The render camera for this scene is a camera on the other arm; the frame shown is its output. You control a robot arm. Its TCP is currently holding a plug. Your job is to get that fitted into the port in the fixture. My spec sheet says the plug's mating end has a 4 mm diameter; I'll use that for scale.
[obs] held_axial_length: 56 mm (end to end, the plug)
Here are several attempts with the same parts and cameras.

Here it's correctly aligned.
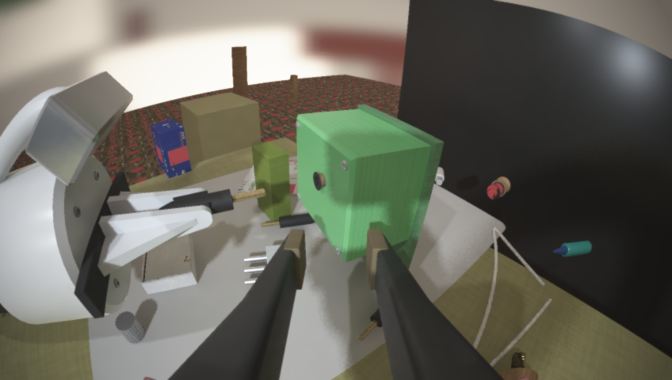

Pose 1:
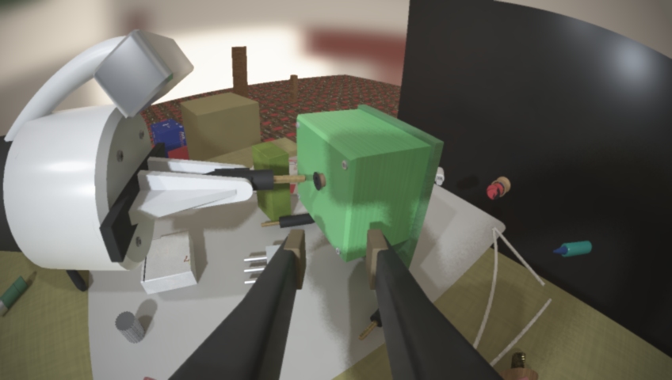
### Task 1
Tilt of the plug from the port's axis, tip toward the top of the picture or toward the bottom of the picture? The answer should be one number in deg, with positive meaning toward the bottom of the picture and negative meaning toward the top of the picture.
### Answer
9

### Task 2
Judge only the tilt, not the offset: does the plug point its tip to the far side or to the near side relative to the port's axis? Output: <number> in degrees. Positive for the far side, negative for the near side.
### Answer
-2

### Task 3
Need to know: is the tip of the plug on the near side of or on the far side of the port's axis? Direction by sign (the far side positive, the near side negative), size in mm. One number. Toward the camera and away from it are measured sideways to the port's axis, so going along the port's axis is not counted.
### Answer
-1.1

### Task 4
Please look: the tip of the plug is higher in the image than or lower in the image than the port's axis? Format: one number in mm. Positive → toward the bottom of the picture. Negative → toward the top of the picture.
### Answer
-2.6
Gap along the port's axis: 6.8 mm

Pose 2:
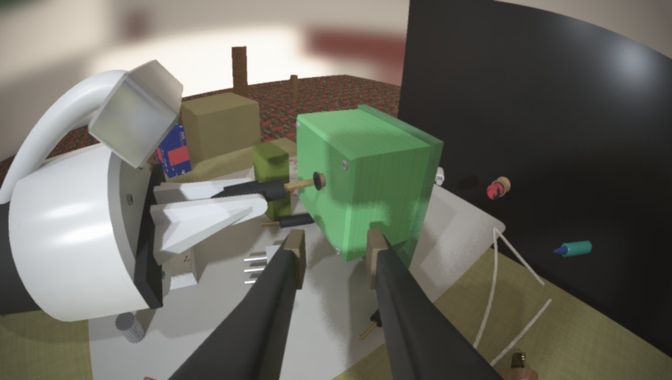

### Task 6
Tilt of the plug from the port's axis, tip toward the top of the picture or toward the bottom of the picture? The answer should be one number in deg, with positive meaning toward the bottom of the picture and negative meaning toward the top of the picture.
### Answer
0

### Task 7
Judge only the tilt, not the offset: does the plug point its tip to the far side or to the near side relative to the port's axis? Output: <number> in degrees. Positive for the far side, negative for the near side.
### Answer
0

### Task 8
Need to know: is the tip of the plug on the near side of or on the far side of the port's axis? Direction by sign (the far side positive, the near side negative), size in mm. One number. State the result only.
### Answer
0.1

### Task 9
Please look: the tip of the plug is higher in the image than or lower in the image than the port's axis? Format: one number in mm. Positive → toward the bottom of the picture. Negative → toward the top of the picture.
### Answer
0.0
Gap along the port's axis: 2.0 mm

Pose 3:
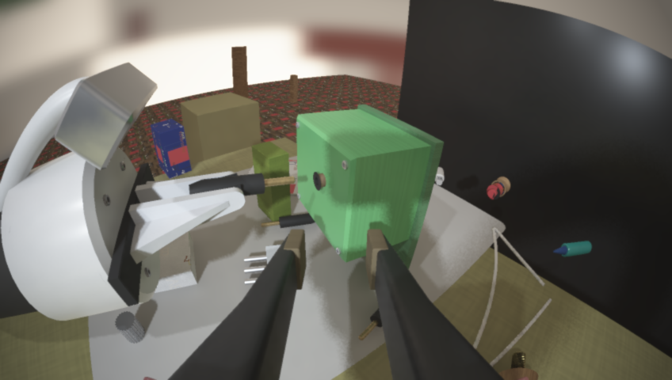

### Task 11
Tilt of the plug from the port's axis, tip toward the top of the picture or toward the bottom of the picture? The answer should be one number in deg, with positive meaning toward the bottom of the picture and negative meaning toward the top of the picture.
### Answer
5

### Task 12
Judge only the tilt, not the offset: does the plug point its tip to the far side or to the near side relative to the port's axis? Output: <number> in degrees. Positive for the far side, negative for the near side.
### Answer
4

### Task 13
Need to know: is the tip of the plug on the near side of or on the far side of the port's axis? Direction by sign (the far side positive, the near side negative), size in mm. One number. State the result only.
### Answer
1.4

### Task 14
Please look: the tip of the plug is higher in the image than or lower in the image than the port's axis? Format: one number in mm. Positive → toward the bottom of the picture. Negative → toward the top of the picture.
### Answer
-3.2
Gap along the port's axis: 12.2 mm

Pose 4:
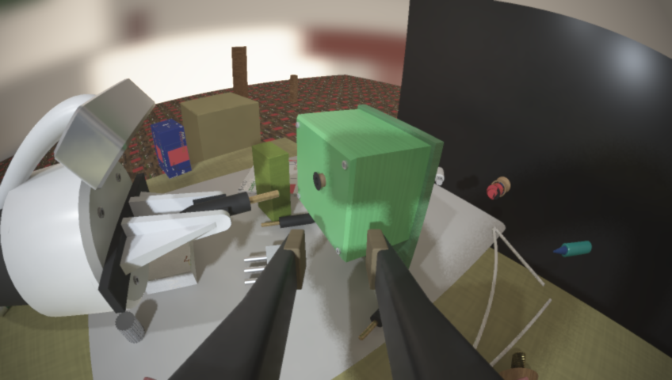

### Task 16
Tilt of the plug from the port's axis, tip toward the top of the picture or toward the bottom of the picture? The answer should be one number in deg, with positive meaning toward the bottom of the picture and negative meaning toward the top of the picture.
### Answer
-2

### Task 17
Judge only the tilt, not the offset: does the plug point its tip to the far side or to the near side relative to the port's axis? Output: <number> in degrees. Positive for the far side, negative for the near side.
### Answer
3

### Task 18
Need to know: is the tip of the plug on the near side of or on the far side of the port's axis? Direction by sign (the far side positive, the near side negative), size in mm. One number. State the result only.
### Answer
9.1

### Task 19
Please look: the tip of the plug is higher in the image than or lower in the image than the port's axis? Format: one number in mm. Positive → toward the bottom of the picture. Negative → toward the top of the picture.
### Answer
2.2
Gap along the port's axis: 20.4 mm

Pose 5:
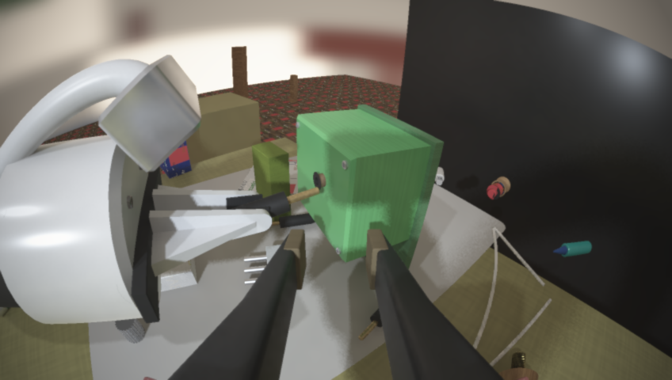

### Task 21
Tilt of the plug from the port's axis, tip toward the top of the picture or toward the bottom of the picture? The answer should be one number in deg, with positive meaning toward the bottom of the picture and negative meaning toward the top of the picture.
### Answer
-6

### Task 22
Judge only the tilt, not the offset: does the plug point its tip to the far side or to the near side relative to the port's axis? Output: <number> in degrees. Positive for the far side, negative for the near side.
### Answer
-6

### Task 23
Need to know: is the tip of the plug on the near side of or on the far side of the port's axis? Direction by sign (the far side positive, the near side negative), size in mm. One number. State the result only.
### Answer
-7.9

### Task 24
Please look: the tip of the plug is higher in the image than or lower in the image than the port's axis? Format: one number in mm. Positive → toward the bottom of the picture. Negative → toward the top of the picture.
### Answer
4.9
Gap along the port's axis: 3.0 mm

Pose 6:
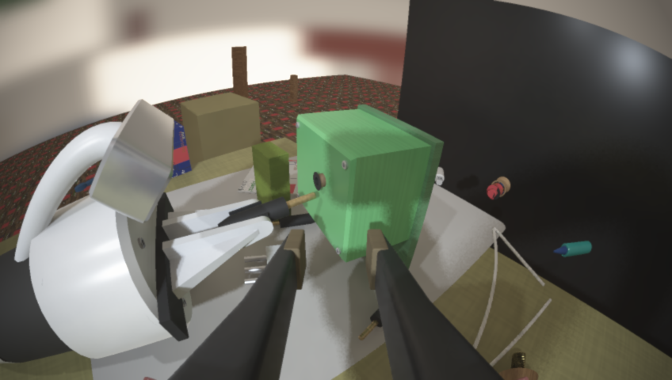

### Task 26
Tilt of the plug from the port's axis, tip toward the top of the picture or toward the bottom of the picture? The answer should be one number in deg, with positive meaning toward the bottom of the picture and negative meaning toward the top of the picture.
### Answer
-7

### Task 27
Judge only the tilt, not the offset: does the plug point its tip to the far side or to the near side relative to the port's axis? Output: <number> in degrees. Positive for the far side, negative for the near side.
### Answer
-2

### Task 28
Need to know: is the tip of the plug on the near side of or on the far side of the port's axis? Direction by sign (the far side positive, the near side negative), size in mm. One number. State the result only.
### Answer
3.0

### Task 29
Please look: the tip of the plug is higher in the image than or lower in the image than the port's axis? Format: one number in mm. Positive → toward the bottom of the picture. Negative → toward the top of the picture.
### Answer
7.3
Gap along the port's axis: 1.6 mm
